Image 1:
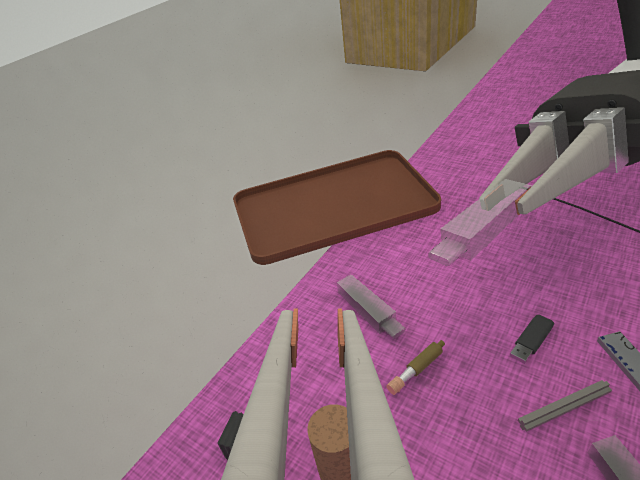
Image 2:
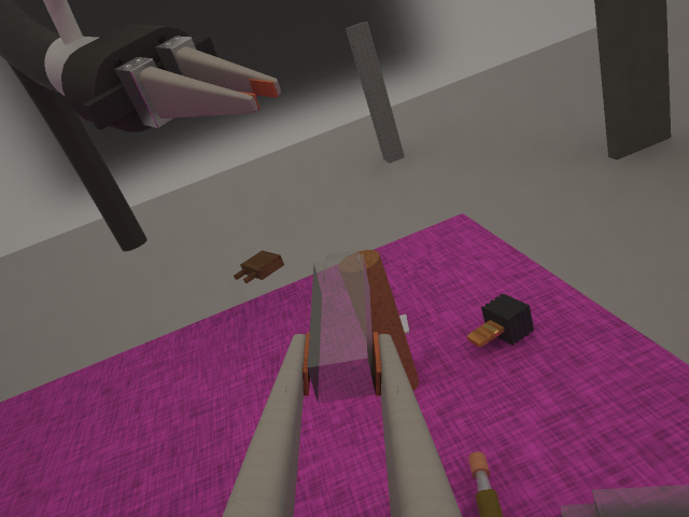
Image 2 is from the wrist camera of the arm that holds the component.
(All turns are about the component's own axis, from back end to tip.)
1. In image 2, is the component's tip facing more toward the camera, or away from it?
away

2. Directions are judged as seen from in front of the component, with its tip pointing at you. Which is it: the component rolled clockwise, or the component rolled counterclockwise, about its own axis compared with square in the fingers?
clockwise

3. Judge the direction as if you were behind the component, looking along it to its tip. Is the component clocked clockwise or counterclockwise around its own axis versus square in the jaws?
counterclockwise
